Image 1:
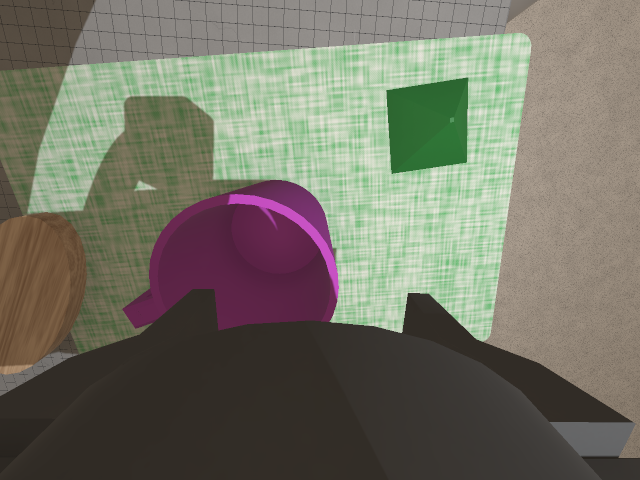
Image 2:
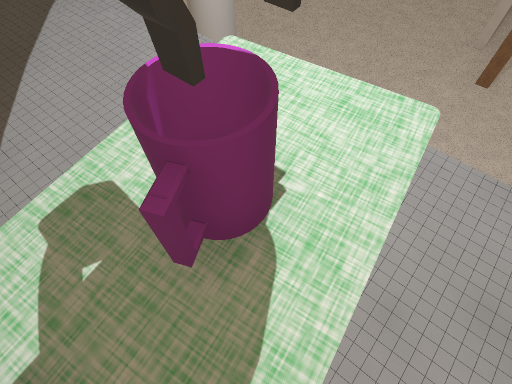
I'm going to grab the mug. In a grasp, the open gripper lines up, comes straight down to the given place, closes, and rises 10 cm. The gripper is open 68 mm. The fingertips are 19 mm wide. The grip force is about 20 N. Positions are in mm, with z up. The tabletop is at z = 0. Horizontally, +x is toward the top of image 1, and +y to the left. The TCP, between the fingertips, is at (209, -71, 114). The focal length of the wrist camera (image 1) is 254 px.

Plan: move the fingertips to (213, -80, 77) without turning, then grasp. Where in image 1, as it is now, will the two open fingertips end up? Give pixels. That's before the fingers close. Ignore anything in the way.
(260, 265) and (397, 268)

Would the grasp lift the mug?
Yes
